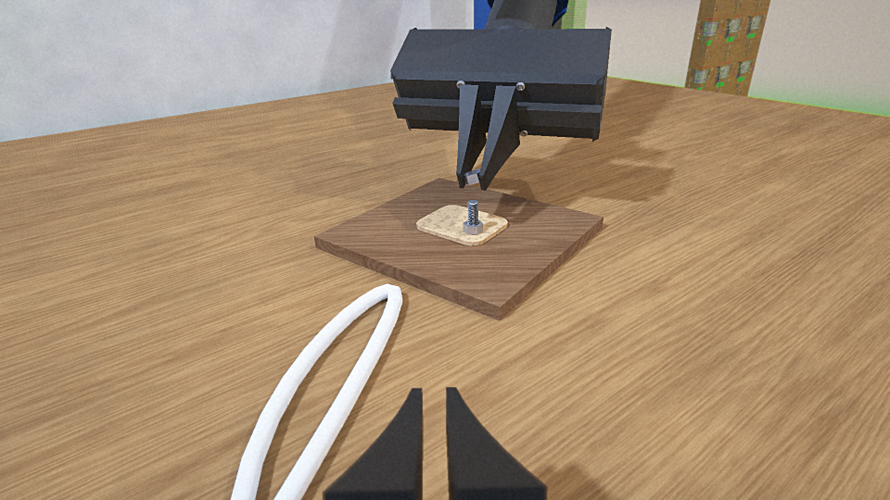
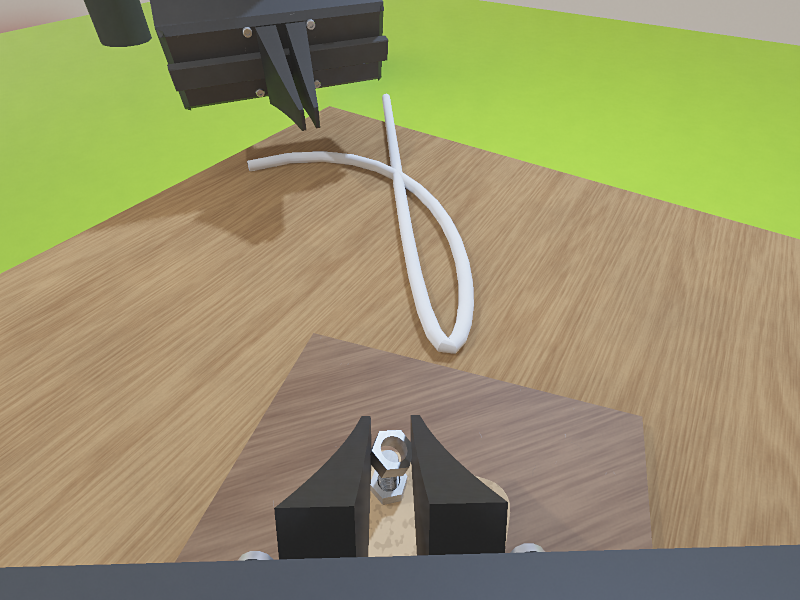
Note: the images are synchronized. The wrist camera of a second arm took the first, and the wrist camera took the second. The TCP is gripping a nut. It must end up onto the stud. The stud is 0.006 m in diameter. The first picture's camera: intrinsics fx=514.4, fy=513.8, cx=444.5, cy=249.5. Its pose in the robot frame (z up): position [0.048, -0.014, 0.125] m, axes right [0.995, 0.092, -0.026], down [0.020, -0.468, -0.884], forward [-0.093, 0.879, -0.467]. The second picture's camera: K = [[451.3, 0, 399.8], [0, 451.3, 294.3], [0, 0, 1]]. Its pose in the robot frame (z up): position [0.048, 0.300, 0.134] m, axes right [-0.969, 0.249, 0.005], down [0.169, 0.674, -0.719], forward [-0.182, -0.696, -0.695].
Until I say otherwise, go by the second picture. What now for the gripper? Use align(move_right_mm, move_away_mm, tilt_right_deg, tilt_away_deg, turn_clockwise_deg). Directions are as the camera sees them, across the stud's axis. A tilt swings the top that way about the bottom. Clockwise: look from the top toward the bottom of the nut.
align(0.0, 4.6, -17, 1, 0)
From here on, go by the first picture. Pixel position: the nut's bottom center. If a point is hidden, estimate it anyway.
(475, 181)
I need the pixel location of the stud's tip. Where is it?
(473, 201)
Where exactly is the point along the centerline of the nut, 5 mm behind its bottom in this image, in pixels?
(472, 172)
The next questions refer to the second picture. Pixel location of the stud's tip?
(388, 459)
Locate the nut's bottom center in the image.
(388, 458)
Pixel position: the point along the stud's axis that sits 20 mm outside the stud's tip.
(387, 420)
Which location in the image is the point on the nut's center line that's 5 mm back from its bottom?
(393, 449)
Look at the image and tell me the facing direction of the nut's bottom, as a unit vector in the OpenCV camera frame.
[-0.29, 0.69, 0.66]
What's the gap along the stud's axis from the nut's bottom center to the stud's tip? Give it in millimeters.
10 mm
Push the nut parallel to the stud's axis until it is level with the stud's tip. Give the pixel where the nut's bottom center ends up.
(388, 476)
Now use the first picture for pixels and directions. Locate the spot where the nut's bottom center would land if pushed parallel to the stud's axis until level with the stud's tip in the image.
(475, 198)
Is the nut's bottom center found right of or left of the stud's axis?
right
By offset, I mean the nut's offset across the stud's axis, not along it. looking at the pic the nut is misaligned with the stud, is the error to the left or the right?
to the right
